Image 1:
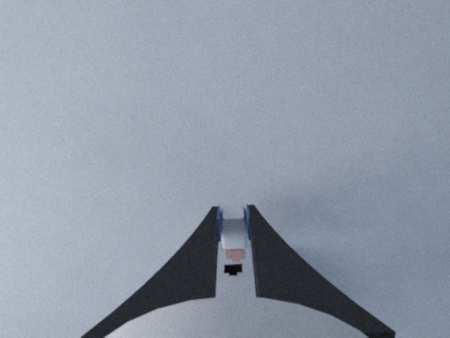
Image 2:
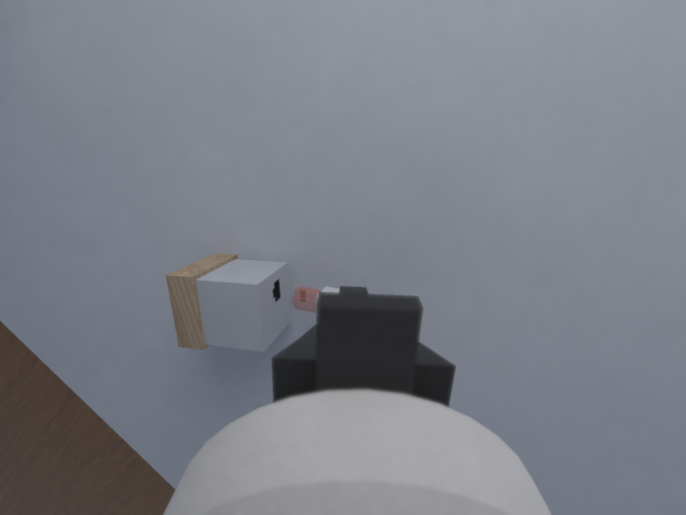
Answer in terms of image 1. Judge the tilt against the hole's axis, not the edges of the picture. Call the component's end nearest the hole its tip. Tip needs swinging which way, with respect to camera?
Toward the camera.
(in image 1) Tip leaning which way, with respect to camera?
Away from the camera.
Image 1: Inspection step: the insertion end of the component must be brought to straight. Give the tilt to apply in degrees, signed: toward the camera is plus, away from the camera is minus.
6°
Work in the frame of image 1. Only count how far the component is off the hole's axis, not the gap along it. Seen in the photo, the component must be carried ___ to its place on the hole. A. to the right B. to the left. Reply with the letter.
B
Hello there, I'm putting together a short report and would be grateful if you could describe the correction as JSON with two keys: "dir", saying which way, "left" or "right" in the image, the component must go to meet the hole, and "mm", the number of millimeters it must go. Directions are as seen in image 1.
{"dir": "left", "mm": 3.3}
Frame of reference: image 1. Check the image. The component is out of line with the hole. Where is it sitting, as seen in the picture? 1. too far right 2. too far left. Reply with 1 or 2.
1
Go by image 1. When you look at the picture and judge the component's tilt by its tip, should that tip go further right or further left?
The tip should go further right.
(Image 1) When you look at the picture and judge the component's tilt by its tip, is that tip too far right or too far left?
The tip is too far left.
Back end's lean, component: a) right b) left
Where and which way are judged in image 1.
a
